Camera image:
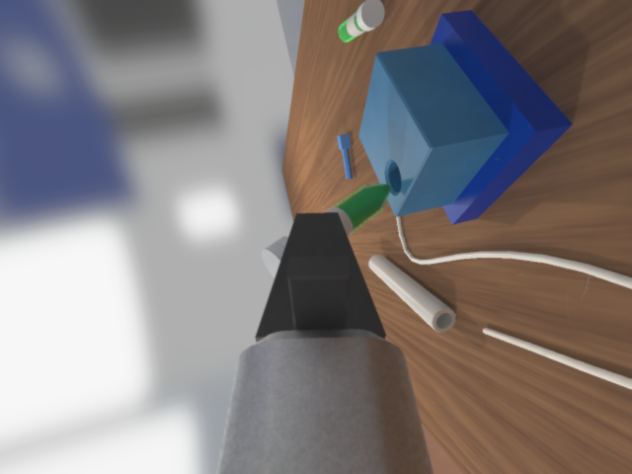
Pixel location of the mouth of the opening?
[392, 177]
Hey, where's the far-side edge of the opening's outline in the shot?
[386, 179]
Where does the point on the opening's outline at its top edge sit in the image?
[390, 162]
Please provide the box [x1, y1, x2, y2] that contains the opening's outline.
[385, 162, 400, 193]
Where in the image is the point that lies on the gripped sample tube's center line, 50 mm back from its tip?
[325, 232]
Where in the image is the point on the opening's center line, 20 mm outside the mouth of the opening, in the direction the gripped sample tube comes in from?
[358, 185]
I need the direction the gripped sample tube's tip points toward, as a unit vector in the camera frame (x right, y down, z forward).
[0.71, -0.51, 0.48]
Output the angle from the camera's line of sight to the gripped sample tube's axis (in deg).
44.9 degrees
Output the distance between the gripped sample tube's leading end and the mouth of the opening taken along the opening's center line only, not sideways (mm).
3 mm
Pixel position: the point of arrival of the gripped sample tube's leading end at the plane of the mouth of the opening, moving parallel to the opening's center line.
[392, 185]
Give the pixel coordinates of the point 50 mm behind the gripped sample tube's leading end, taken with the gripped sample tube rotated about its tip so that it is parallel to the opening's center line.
[300, 205]
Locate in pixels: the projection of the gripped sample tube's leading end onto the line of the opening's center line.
[388, 178]
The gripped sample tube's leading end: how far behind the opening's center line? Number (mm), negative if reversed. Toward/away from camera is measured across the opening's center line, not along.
1
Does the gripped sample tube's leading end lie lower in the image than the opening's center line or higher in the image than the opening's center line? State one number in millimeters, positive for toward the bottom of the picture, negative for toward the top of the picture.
4
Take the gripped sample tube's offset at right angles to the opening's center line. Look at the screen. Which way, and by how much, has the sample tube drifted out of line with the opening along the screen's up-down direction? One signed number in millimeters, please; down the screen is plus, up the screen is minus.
+4 mm
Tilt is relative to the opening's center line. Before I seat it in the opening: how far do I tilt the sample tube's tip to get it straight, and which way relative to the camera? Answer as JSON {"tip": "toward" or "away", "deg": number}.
{"tip": "toward", "deg": 24.5}
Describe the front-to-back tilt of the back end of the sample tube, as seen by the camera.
Leaning toward the camera
